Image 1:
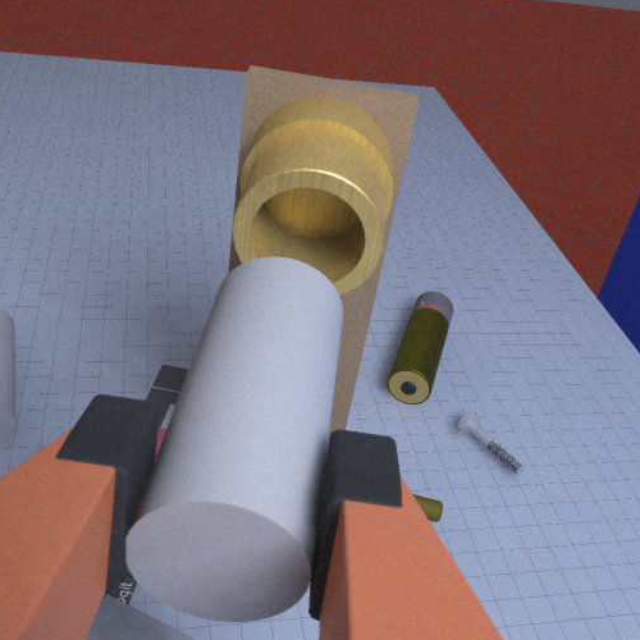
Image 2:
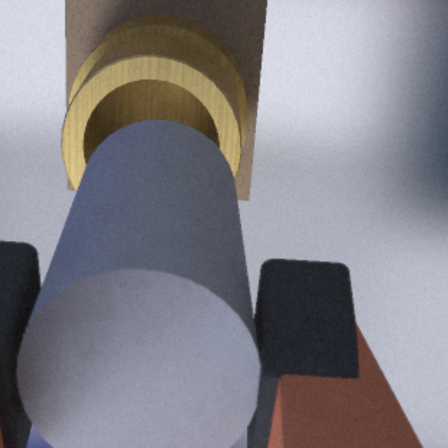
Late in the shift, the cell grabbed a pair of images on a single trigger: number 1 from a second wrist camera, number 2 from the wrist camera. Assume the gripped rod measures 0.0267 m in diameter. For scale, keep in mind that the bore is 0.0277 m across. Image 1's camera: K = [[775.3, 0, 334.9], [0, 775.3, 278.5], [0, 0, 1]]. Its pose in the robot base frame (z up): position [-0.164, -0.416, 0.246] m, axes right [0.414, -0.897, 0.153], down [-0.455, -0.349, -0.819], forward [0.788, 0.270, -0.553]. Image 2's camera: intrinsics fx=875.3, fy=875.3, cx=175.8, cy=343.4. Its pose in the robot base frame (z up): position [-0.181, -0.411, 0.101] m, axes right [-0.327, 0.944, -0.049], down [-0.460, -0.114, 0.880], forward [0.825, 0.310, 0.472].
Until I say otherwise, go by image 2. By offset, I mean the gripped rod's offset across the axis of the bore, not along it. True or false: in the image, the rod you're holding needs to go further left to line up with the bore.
True
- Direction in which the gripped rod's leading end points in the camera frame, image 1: [0.08, -0.55, 0.83]
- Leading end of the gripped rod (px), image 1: [279, 311]
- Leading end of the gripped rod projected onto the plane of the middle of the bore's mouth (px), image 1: [294, 237]
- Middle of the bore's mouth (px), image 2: [151, 149]

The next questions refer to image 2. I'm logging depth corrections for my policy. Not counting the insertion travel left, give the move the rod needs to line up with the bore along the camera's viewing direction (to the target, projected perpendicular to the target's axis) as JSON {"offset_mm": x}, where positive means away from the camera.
{"offset_mm": 0.7}
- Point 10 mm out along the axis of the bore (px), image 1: [303, 261]
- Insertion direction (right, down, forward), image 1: [0.06, -0.55, 0.83]
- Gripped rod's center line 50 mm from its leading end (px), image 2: [144, 331]
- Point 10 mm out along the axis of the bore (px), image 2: [147, 163]
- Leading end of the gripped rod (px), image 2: [158, 197]
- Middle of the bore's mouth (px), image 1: [307, 239]

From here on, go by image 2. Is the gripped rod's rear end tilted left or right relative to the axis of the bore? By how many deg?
Right, 1°
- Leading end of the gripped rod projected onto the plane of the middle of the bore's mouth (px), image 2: [166, 149]
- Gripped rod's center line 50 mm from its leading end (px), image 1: [233, 499]

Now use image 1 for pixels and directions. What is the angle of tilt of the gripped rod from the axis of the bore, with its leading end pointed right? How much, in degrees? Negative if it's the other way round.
1

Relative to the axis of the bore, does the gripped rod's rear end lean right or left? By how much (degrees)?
Left, 1°
